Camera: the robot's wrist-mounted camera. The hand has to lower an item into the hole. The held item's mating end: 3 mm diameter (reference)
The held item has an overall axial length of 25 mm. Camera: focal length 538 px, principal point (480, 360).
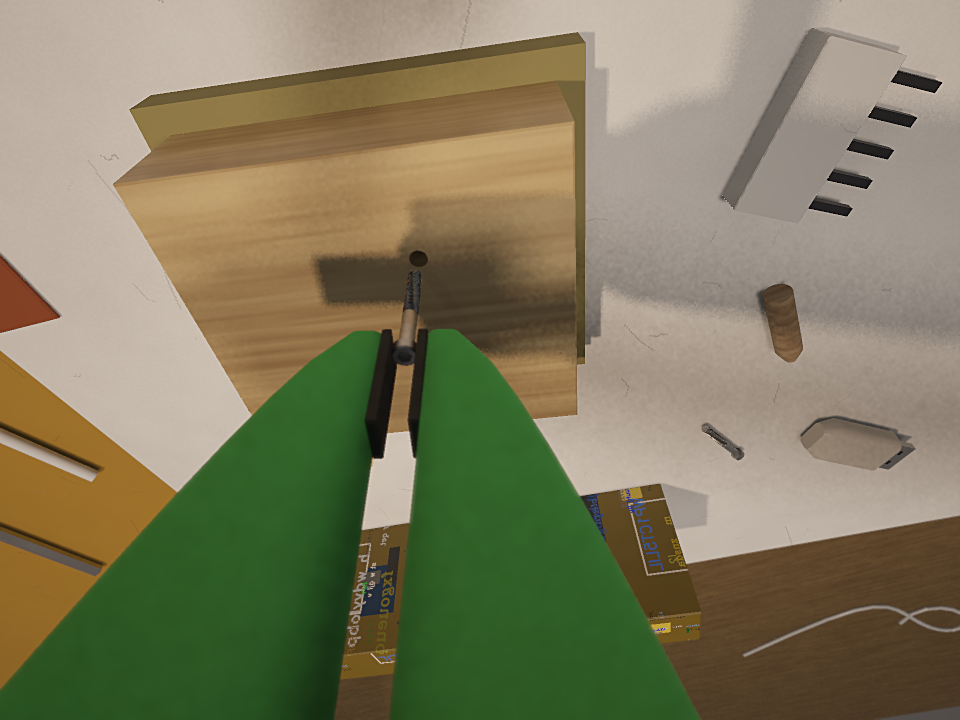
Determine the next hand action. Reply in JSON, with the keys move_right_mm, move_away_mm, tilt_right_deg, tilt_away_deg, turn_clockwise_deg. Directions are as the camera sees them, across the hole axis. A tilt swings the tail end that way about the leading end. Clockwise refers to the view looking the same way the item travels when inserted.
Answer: {"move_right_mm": 0.2, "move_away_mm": -0.1, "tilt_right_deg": 0, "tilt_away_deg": 0, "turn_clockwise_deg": 0}
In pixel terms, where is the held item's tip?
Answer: (415, 275)
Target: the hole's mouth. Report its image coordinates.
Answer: (418, 258)
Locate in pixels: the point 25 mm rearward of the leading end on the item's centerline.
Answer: (404, 355)
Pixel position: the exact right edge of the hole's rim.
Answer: (427, 260)
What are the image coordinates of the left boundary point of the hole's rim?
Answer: (409, 257)
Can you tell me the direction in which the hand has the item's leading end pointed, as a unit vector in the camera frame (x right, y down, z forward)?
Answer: [-0.02, -0.66, 0.75]
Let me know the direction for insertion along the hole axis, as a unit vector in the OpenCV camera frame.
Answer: [-0.02, -0.66, 0.75]
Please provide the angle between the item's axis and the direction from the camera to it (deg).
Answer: 33 deg
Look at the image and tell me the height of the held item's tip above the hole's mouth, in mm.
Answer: 6.5 mm
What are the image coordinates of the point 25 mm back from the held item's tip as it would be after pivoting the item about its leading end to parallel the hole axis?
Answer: (404, 355)
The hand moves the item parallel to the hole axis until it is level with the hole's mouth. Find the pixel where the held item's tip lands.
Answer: (417, 259)
